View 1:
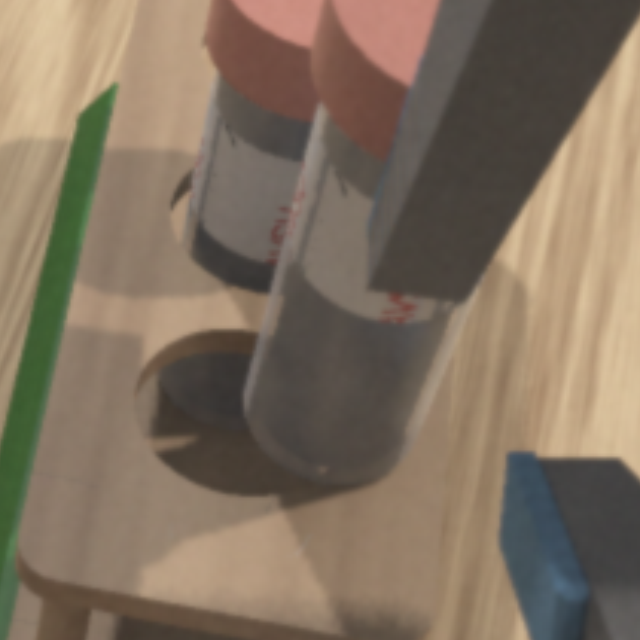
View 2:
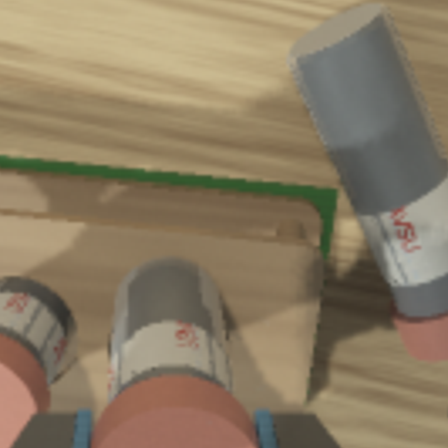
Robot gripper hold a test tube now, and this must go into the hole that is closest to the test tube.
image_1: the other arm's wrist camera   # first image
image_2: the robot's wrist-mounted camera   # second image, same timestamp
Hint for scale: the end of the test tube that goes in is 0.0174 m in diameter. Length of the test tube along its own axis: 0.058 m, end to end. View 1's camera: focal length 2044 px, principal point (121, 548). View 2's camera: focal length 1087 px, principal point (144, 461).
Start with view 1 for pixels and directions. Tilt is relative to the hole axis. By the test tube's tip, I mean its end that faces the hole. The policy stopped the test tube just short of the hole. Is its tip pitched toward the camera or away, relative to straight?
Its tip is pitched away from the camera.
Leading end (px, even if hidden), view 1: (330, 412)
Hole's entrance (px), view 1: (240, 410)
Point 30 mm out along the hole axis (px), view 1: (297, 193)
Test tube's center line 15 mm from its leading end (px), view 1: (359, 326)
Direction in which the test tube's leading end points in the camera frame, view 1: [-0.09, 0.47, 0.88]
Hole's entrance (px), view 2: (169, 351)
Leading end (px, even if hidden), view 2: (167, 305)
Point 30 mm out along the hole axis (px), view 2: (148, 431)
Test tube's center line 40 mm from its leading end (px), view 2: (172, 415)
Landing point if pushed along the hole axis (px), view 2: (167, 302)
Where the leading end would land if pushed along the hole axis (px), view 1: (328, 419)
